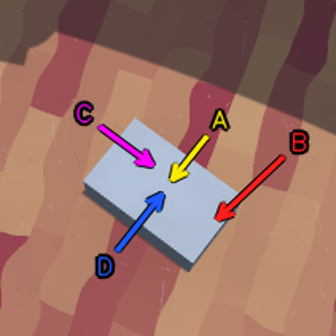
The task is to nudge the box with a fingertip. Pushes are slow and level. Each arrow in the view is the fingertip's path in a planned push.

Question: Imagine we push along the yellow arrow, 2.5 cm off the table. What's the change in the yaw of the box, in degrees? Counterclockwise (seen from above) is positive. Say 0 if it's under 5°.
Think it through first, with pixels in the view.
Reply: The push goes from (206, 137) to (172, 179).
In the view, it goes mostly down.
The center of mass is at (162, 196). Projected to the push's height, it's at (162, 191).
The push's line passes through the center of mass.
Pushing down, through the center of mass, slides it with almost no turn.
Answer: 0
